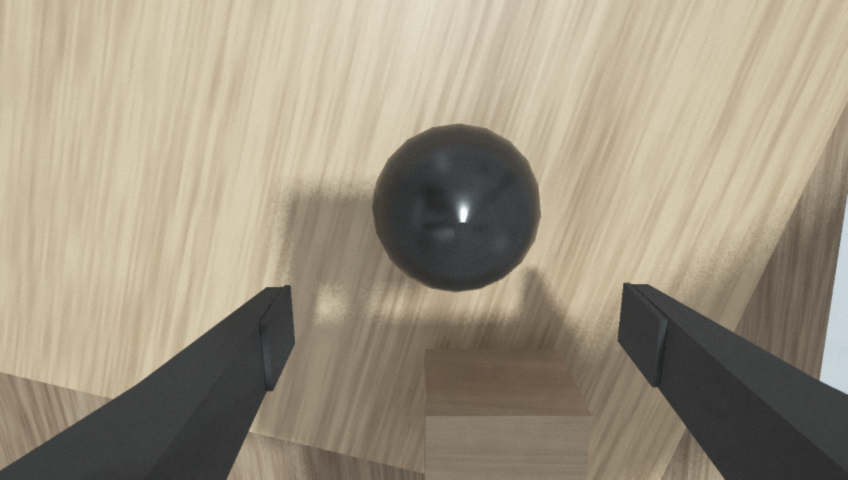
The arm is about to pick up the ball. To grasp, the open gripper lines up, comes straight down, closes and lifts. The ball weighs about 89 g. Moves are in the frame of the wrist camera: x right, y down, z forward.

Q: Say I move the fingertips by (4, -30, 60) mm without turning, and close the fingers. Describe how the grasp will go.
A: It's held firmly, and lifts cleanly.

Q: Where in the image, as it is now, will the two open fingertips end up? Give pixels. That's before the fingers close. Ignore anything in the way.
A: (339, 214) and (574, 212)

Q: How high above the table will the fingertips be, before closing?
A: 40 mm

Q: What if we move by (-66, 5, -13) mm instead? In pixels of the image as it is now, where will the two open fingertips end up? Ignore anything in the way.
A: (21, 342) and (378, 339)

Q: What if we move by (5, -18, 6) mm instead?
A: (314, 247) and (627, 245)

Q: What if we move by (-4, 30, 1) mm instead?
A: (279, 422) and (604, 419)

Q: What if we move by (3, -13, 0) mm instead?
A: (304, 268) and (630, 265)

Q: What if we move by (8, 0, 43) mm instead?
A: (344, 297) and (598, 295)

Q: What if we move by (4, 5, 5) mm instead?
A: (310, 328) and (626, 326)

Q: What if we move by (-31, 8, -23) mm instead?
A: (135, 363) and (521, 360)

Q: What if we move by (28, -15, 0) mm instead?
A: (394, 258) and (719, 255)
